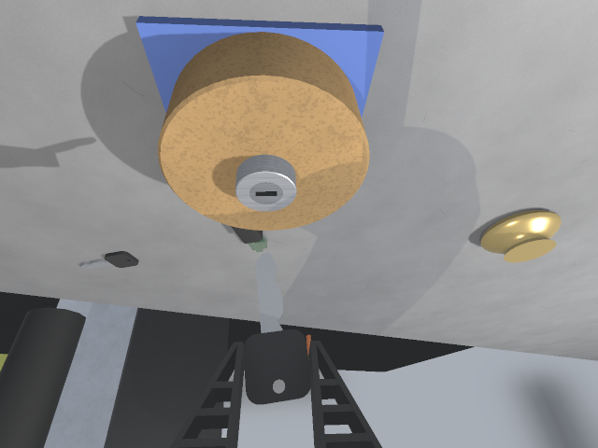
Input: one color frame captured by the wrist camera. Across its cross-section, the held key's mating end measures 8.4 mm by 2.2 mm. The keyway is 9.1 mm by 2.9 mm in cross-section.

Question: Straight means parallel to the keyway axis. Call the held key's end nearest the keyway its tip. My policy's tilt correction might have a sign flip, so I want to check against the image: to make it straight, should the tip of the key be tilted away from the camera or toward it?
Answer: The tip should be tilted away from the camera.

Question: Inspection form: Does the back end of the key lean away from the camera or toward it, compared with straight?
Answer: The back end leans 10° away from the camera.

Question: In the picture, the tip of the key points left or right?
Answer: left

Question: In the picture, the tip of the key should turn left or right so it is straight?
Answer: right
